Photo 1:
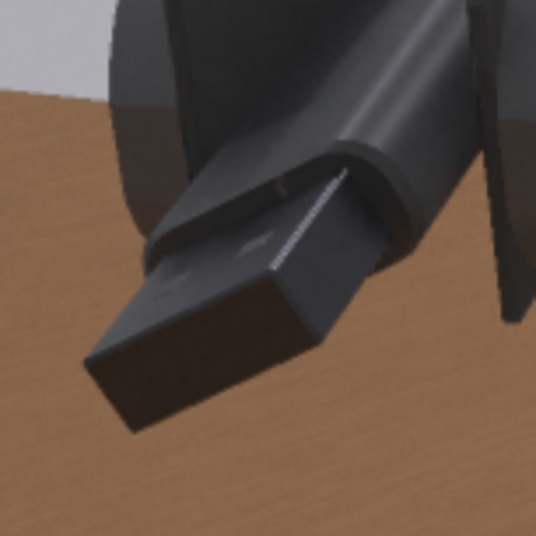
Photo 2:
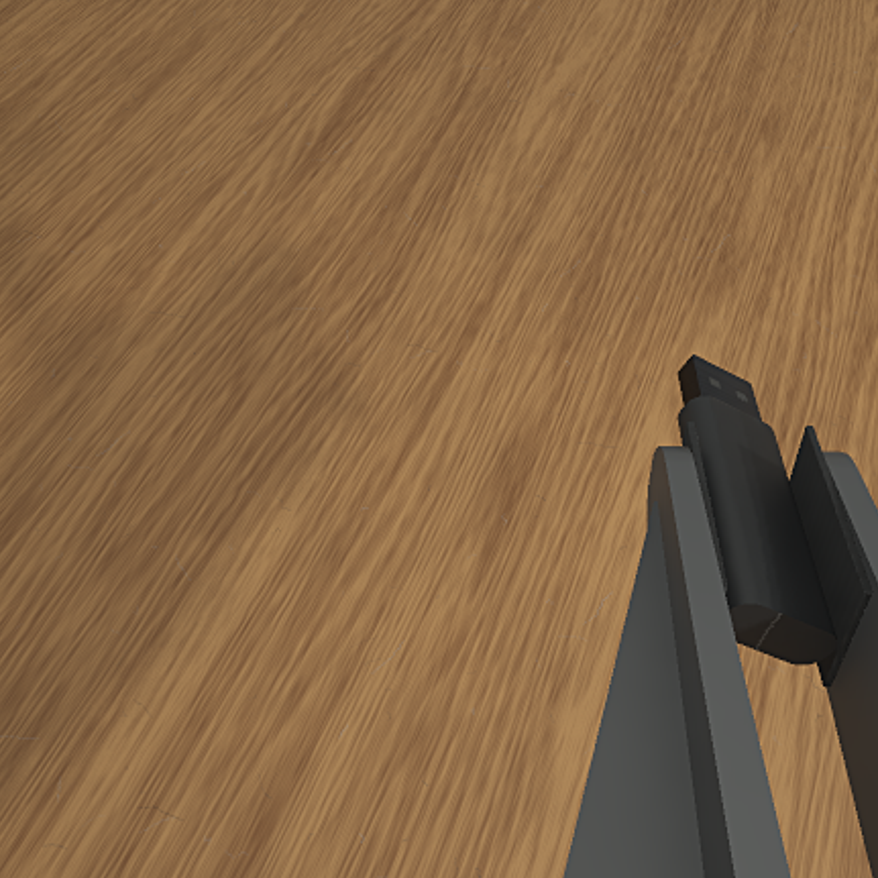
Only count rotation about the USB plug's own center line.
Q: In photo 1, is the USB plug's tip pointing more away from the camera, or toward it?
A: Toward
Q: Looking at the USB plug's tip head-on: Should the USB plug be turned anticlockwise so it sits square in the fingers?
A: No
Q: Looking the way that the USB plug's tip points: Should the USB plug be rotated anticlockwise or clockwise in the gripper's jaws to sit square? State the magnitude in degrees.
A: 28 degrees anticlockwise
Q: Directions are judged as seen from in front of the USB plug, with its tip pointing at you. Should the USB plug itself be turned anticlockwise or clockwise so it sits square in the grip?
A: Clockwise
